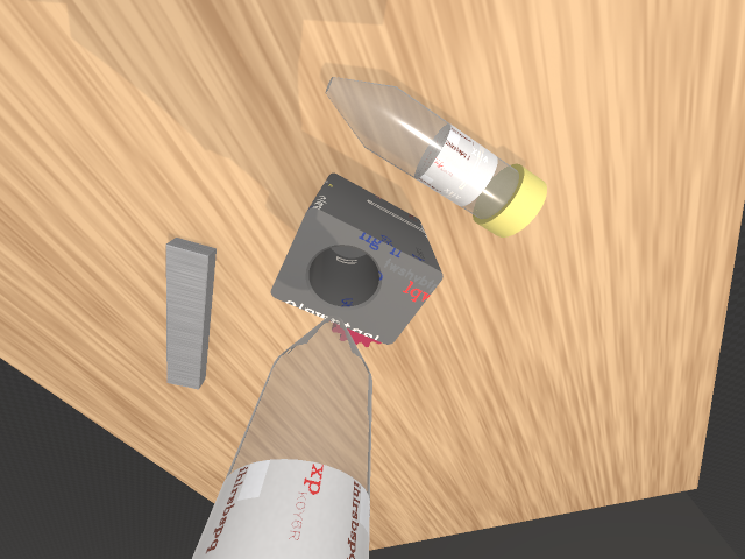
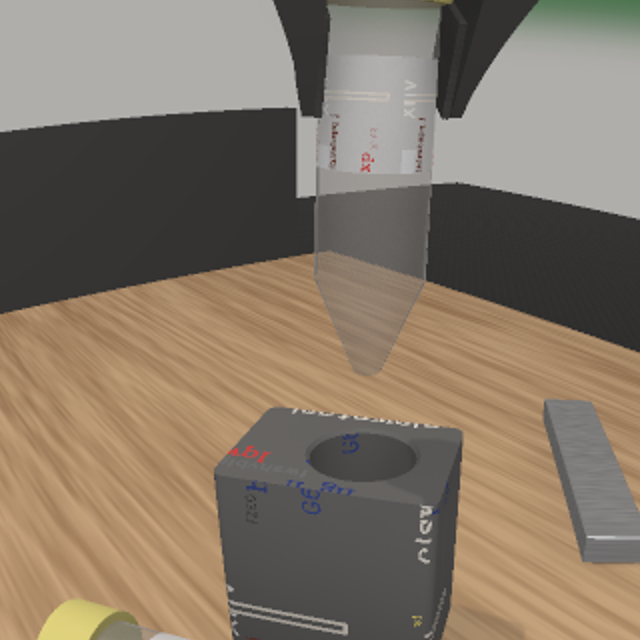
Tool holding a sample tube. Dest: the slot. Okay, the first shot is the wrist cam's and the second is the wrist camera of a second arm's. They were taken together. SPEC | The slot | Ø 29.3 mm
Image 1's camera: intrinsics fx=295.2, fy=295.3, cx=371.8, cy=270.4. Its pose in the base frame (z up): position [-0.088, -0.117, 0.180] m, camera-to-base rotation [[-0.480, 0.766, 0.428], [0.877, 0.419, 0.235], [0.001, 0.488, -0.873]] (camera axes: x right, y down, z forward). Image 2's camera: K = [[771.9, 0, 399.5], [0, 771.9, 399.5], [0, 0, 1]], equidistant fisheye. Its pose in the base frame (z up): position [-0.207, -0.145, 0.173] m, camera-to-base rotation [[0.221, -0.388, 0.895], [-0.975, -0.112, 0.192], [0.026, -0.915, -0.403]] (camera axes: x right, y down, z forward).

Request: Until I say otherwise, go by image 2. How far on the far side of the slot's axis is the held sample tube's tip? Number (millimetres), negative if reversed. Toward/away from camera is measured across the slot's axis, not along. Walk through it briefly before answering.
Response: Image 2: tip at (366, 370), slot at (363, 453)
Image 1: tip at (333, 323), slot at (344, 279)
Let g be the gap along the axis, d the offset away from image 2's camera, and s the offset to the right in image 2
s ≈ 0.8 mm
In image 2 it looks 22.0 mm out along the axis: 0.88 g + 0.47 d = 22.0
In image 1 it looks 16.1 mm out along the axis: 0.52 g + 0.85 d - 0.05 s = 16.1
Solving: g = 22.1 mm, d = 5.5 mm
Answer: +5.5
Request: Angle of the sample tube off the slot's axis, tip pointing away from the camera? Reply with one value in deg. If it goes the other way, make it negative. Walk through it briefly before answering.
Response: If it were straight, the sample tube would be seen about 68° from end-on
It's seen about 68° from end-on
Its back end leans 68 - 68 = 0°
Answer: 0
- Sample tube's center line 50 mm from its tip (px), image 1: (301, 476)
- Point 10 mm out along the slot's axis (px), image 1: (341, 293)
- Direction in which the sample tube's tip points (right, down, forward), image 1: [0.02, -0.48, 0.88]
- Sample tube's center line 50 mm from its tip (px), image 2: (373, 184)
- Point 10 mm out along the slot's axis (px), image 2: (363, 420)
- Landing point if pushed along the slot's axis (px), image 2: (365, 444)
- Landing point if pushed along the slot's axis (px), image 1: (339, 290)
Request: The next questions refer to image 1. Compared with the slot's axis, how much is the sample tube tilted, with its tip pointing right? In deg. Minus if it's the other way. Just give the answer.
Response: +1
